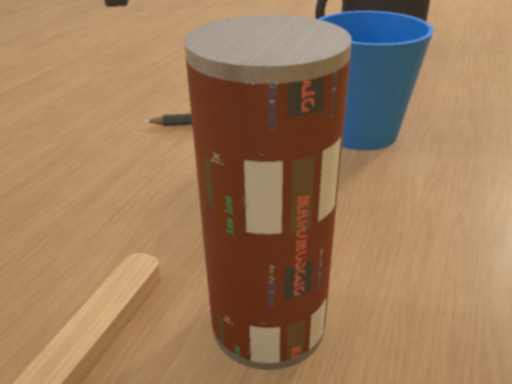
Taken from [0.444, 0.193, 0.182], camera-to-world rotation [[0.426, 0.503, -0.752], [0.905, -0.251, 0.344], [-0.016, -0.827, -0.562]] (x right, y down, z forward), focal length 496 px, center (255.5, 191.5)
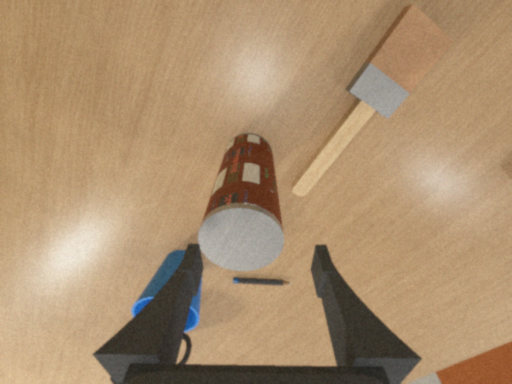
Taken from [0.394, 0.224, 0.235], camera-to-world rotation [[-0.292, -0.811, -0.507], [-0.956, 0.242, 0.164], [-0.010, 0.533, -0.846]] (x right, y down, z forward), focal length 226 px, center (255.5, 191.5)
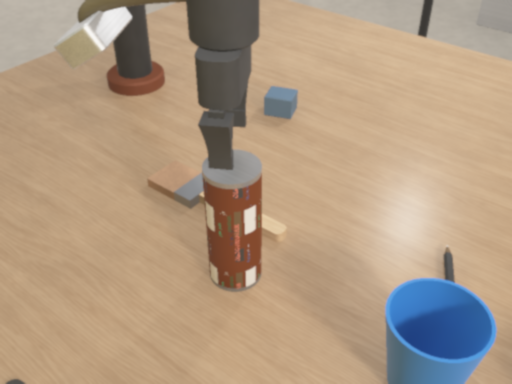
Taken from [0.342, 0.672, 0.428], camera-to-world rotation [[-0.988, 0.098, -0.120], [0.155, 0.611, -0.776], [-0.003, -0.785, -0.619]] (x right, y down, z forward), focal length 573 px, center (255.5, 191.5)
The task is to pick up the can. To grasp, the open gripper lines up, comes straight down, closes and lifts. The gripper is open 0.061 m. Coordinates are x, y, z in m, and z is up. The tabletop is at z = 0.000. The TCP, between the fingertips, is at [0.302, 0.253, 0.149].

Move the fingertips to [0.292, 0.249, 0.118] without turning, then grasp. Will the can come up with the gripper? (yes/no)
no

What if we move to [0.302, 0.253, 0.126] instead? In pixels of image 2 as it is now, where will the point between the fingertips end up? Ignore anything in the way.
[257, 228]

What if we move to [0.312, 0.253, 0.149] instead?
[251, 244]

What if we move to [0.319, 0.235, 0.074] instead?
[273, 163]

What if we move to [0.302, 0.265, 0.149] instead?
[236, 260]
